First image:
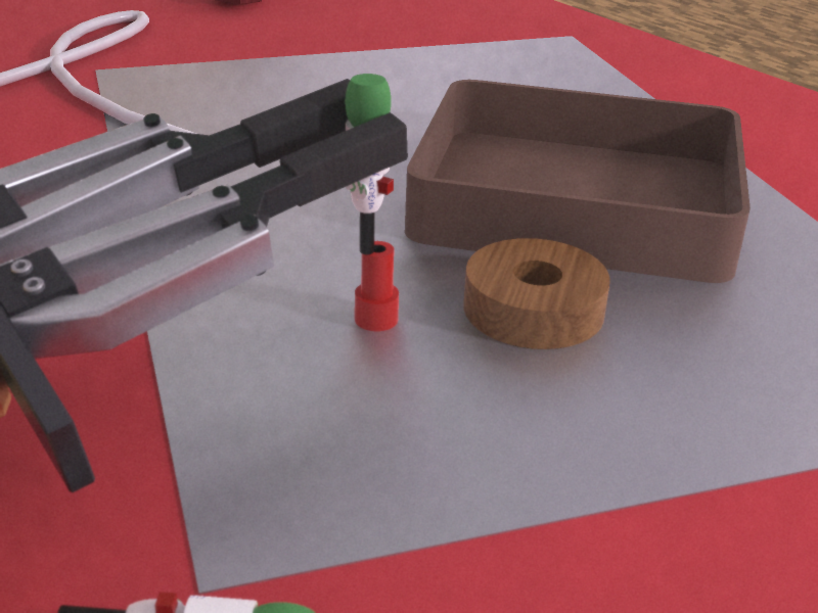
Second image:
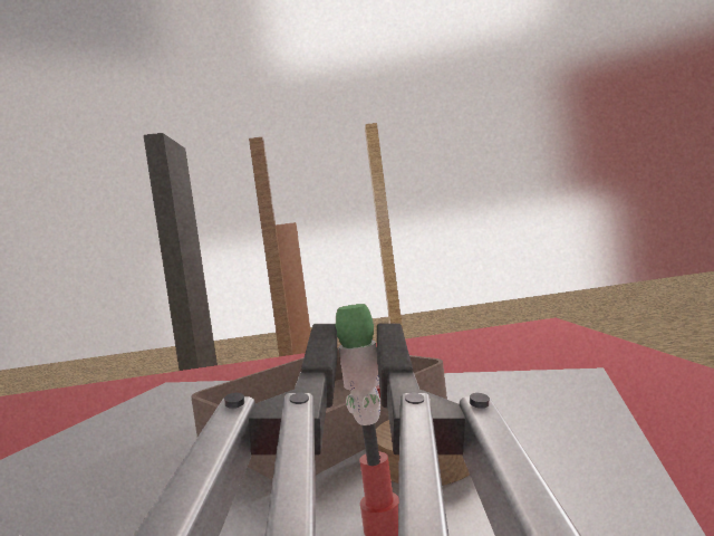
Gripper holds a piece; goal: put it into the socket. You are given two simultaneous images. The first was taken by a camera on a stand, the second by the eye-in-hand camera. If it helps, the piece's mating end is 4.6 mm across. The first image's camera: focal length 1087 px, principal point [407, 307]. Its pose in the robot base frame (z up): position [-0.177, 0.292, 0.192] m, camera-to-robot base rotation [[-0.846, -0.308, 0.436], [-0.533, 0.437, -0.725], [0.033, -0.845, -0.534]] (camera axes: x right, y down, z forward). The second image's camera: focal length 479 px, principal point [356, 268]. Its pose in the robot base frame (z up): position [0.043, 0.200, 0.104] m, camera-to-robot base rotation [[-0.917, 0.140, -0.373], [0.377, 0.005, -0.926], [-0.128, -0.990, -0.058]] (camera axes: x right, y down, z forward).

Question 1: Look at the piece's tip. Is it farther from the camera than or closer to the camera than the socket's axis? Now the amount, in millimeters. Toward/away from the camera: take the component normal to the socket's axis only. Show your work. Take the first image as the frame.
The first image: tip at [366, 251], socket at [377, 248]
The second image: tip at [373, 462], socket at [373, 458]
Let g be the gap along the axis, d the offset away from the first image's camera, and s the offset to the right in the first image
s ≈ -3.4 mm
In the first image it looks -0.9 mm out along the axis: 0.87 g + 0.49 d = -0.9
In the second image it looks -0.2 mm across the axis (right is positive): -0.81 d + 0.58 s = -0.2
Solving: g = 0.2 mm, d = -2.2 mm
Final answer: Closer, 2.2 mm
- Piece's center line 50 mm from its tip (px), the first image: [368, 97]
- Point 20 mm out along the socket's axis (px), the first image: [379, 190]
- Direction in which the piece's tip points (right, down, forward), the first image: [-0.03, 0.85, 0.53]
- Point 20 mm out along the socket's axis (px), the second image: [366, 403]
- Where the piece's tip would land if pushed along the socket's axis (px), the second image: [373, 463]
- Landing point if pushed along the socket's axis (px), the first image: [366, 251]
